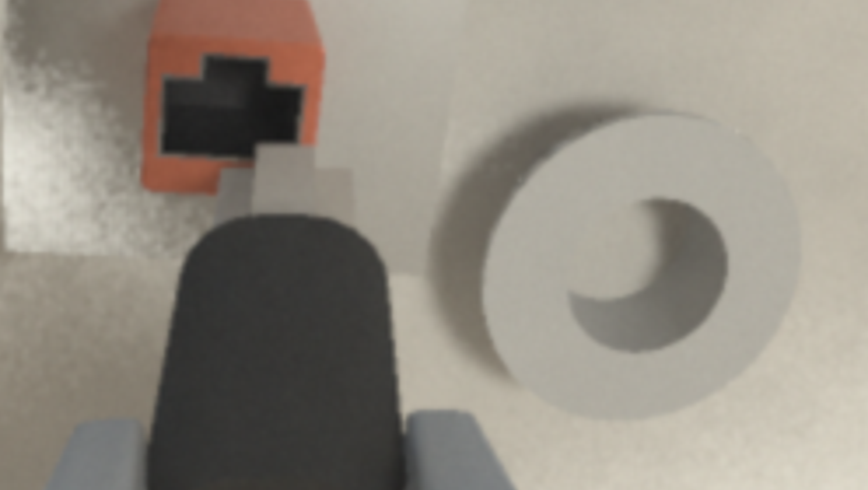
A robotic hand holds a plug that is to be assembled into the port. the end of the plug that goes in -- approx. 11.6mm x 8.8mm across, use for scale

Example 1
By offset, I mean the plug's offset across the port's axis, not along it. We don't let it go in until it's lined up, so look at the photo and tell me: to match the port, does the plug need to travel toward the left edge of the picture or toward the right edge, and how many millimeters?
Toward the left edge, 4.5 mm
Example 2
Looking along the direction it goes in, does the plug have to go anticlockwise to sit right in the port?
No
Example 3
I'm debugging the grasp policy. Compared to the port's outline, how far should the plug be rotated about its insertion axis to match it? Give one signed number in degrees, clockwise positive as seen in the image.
7°
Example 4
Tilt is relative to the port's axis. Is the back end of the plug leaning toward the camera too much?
No
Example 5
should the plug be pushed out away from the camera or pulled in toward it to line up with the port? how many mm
pulled in toward the camera, 7.6 mm
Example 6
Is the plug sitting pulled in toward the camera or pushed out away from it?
Pushed out away from the camera, 7.6 mm.
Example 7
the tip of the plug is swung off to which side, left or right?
right
